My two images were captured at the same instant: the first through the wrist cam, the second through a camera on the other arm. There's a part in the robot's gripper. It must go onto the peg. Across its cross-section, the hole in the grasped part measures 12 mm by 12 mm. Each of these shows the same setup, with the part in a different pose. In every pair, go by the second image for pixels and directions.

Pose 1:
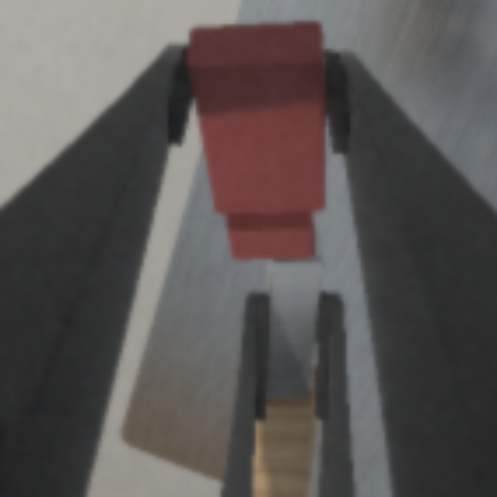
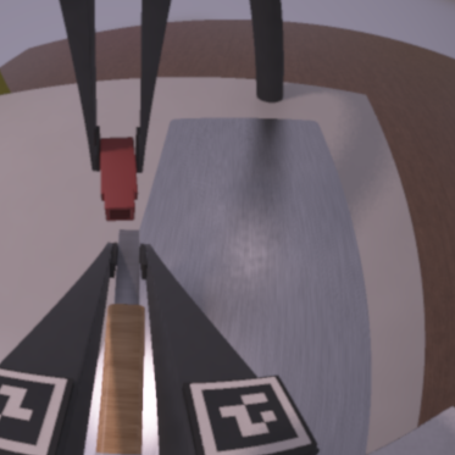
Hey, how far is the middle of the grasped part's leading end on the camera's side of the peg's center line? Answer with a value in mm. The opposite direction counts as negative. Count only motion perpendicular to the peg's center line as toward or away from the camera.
+6.0
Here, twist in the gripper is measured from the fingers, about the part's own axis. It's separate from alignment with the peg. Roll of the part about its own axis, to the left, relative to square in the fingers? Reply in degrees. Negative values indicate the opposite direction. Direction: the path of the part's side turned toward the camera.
-1.6
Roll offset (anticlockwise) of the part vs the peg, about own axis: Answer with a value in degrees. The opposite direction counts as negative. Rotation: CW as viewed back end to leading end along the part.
-1.1
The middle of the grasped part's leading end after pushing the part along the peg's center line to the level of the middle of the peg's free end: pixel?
(119, 227)

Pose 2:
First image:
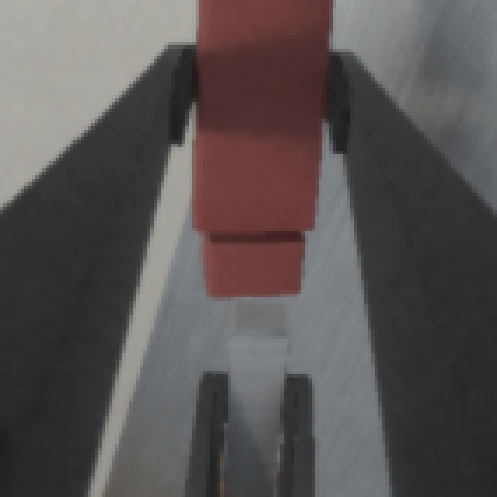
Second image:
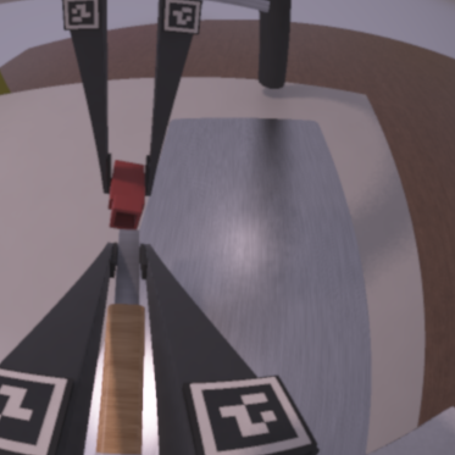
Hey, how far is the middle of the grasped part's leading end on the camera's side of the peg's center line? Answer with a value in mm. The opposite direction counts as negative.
+1.1
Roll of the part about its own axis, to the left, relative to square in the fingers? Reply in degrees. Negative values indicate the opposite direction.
-9.0
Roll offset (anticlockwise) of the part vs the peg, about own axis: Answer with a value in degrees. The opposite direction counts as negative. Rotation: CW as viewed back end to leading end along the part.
+9.0
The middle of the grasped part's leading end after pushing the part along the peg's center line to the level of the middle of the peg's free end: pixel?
(124, 233)

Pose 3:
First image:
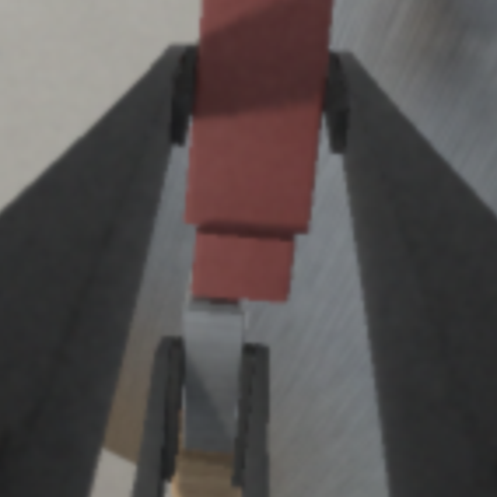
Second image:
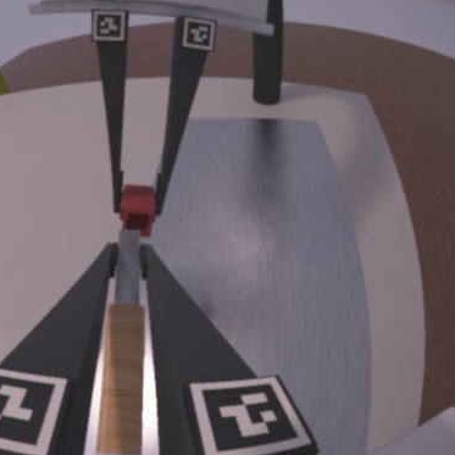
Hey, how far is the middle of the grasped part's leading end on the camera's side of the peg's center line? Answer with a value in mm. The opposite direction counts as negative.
+3.5
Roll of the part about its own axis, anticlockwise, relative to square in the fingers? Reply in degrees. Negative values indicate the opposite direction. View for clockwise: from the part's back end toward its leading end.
+0.3
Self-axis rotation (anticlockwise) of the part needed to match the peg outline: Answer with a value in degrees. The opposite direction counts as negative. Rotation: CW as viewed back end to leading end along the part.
-1.9
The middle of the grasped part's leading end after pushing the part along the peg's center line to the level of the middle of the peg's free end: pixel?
(137, 231)

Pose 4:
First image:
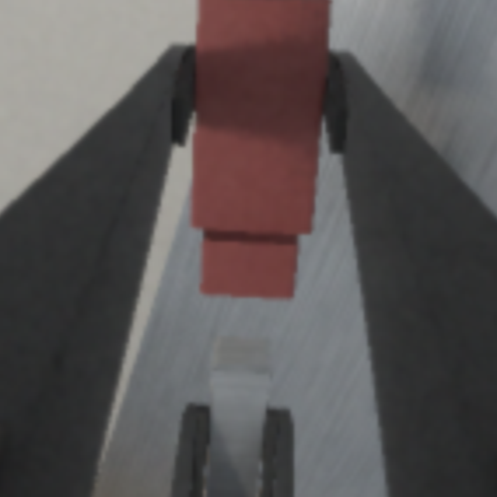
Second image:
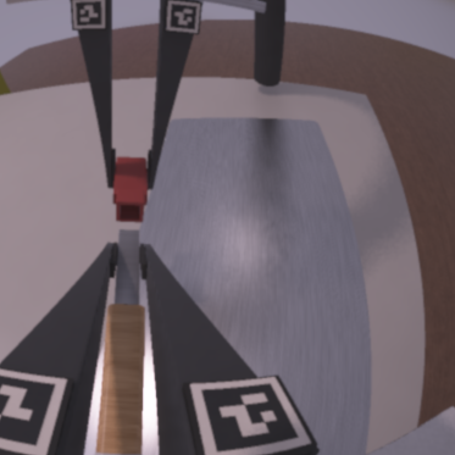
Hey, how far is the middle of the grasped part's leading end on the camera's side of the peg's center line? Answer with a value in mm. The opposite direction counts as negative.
0.0
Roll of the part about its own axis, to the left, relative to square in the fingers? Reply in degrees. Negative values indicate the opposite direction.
0.0
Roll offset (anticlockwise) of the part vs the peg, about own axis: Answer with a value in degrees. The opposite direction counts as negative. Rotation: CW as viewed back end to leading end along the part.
0.0
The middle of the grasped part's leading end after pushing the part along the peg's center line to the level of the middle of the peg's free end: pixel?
(129, 235)

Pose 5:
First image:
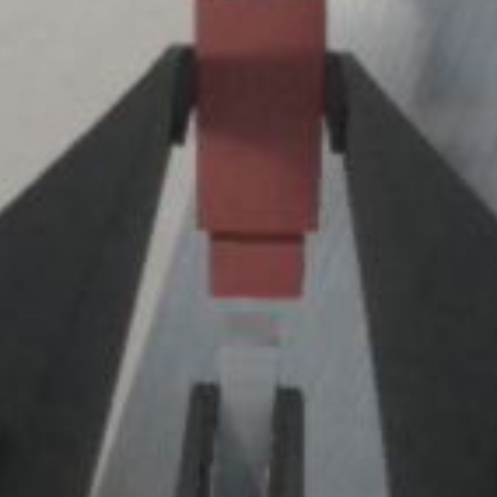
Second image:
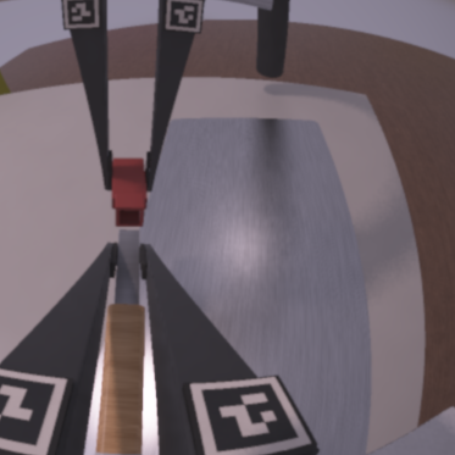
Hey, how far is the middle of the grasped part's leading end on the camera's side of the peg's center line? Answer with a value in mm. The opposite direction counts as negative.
+1.7
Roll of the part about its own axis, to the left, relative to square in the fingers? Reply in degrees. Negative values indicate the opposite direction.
0.0
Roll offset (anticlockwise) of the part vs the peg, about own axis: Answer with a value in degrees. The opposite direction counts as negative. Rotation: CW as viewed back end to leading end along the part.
-0.2
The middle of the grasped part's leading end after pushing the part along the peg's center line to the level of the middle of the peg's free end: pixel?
(129, 233)
